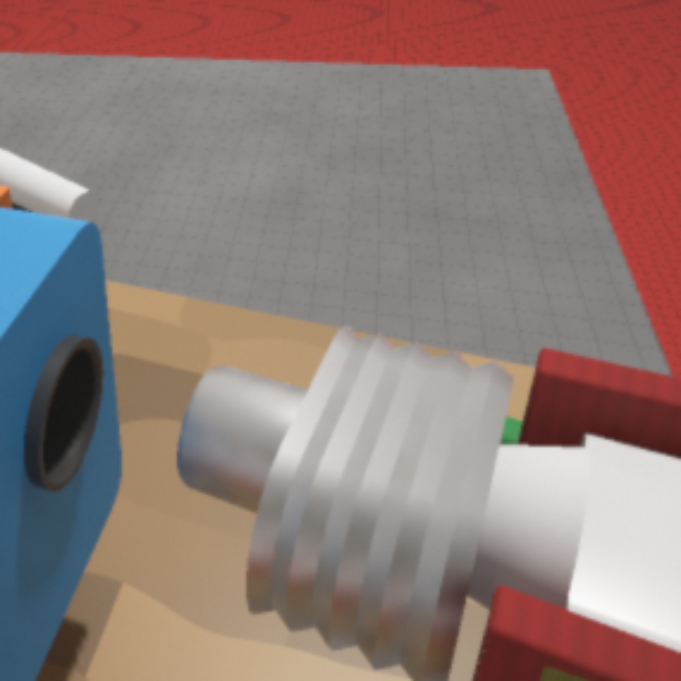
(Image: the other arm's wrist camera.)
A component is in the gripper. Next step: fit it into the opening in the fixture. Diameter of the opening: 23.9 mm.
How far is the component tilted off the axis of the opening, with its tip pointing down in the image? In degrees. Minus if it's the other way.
-4
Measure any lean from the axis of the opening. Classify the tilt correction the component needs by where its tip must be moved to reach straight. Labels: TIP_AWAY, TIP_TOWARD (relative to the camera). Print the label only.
TIP_TOWARD
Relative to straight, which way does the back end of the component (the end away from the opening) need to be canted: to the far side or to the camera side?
Far side
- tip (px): [203, 424]
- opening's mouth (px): [74, 413]
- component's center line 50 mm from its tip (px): [546, 540]
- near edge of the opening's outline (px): [50, 408]
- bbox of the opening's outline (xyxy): [45, 350, 99, 479]
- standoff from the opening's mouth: 24.4 mm
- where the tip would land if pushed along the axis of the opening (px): [71, 390]
